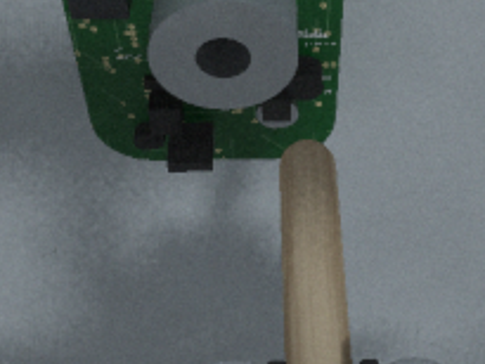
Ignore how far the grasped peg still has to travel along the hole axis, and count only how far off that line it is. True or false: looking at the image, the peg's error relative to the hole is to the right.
True
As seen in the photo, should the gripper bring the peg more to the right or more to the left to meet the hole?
It should bring it more to the left.
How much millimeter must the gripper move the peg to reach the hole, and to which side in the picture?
10 mm to the left
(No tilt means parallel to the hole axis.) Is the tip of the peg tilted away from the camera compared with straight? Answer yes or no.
no
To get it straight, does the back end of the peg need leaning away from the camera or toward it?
Toward the camera
